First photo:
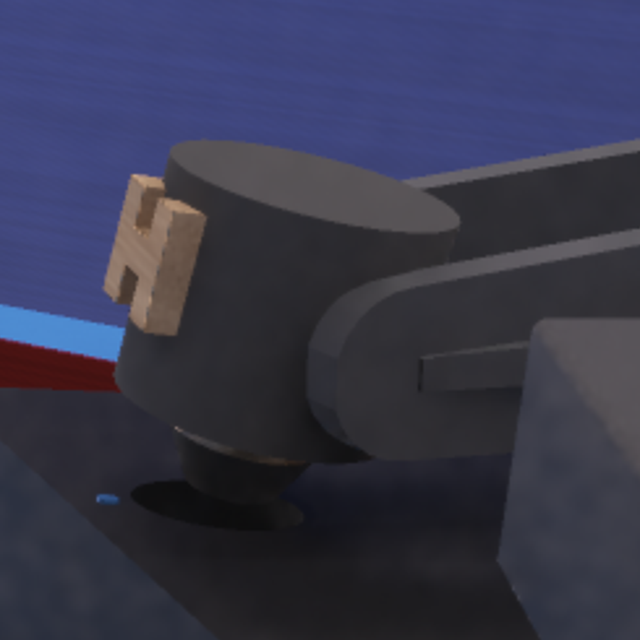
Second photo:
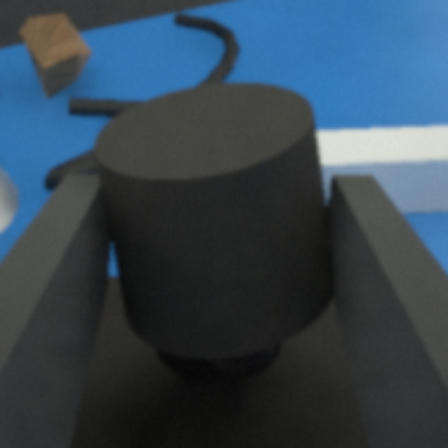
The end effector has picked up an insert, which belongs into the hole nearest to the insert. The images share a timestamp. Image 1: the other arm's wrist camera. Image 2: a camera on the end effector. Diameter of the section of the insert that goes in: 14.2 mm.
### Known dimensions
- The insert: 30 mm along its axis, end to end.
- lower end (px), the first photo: [229, 484]
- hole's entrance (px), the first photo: [217, 504]
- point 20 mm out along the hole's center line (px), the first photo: [247, 294]
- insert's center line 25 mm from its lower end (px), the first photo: [299, 235]
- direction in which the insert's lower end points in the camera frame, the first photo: [-0.20, 0.90, 0.38]
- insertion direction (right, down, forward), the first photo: [-0.10, 0.96, 0.27]
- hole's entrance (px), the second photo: [218, 342]
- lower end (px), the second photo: [240, 346]
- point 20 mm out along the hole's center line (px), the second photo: [218, 194]
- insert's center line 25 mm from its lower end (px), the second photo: [209, 163]
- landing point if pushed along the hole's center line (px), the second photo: [240, 355]
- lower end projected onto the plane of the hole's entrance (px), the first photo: [227, 495]
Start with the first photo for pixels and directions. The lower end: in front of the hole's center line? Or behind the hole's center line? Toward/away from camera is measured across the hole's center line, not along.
behind
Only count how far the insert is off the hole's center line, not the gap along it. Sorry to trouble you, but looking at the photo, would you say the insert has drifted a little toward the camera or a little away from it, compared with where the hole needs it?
away
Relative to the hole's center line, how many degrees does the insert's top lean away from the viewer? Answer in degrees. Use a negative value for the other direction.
-6
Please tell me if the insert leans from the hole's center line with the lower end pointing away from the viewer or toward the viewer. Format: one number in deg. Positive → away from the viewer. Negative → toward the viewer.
6
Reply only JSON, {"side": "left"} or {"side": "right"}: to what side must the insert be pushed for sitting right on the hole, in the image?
{"side": "left"}
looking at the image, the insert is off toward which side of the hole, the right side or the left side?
the right side
